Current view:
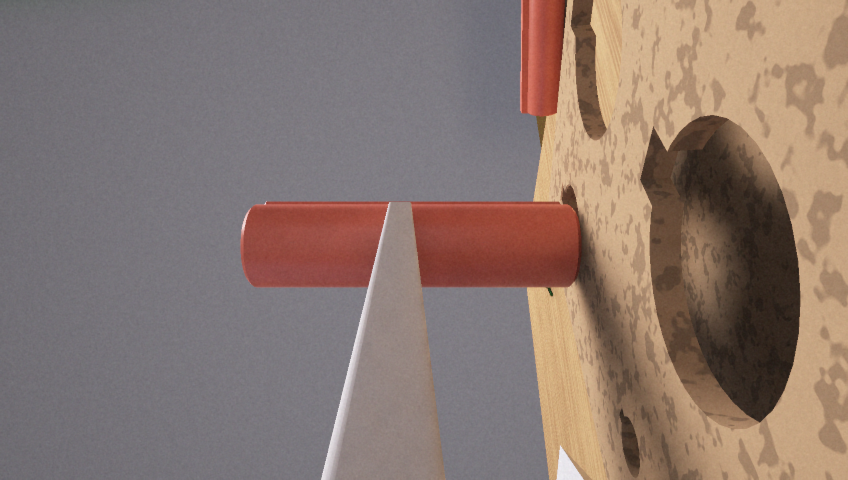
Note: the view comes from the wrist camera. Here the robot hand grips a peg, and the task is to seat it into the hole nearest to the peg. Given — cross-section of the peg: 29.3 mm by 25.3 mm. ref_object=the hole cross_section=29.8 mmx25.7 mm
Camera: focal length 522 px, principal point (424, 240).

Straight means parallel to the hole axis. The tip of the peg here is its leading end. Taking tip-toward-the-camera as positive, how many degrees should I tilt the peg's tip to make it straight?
4 degrees

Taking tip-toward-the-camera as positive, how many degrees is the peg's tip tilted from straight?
-4 degrees

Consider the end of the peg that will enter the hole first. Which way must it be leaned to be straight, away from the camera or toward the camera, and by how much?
Toward the camera, 4°

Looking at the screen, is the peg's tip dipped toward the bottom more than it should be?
Yes

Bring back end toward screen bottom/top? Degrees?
Toward screen bottom, 3°

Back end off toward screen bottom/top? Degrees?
Toward screen top, 3°

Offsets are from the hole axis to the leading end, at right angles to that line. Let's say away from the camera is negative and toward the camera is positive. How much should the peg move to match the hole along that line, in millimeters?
-9 mm

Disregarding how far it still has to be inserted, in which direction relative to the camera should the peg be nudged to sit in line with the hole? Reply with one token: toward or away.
away

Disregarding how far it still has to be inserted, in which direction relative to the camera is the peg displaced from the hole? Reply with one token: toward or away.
toward

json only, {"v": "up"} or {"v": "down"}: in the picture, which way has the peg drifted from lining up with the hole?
{"v": "down"}

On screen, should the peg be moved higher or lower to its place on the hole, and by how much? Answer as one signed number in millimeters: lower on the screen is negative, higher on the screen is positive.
+6 mm
